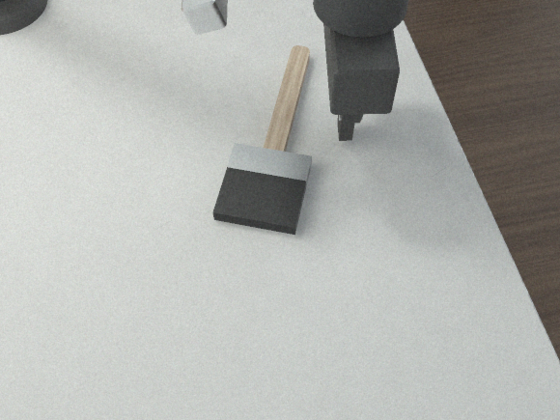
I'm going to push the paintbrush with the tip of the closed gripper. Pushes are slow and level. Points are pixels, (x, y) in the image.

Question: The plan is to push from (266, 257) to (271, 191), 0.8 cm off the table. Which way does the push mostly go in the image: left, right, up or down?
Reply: up

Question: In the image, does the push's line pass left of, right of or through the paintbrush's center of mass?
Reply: Through it

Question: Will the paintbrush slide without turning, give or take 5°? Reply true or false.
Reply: true
